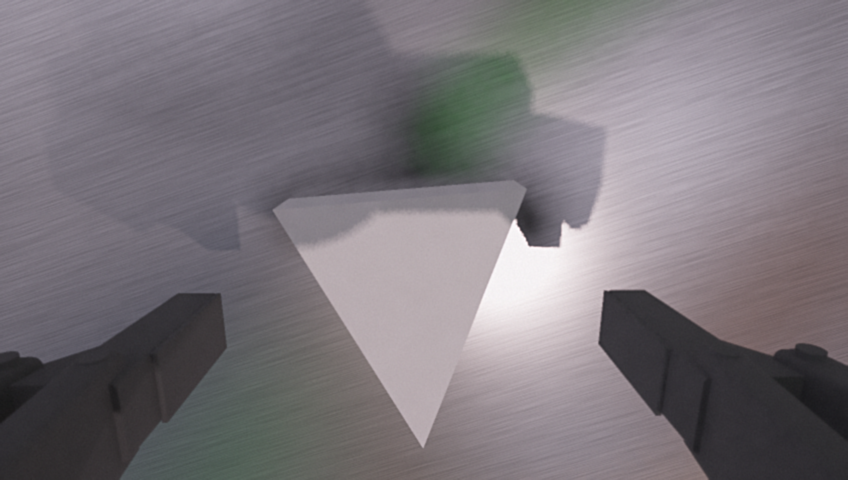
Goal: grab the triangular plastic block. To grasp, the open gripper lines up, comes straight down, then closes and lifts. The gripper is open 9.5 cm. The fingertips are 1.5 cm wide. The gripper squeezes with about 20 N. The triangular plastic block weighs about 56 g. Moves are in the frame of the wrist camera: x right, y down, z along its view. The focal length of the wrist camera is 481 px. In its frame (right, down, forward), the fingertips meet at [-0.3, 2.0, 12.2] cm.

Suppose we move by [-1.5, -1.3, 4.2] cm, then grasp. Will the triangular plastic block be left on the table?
No

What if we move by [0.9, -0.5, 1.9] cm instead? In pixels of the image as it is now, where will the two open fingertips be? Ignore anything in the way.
[283, 293] and [607, 291]

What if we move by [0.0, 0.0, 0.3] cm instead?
[229, 318] and [595, 315]

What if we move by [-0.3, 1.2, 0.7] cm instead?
[223, 362] and [579, 358]

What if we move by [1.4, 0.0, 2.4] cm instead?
[302, 307] and [615, 304]

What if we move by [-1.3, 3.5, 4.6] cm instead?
[241, 399] and [515, 396]
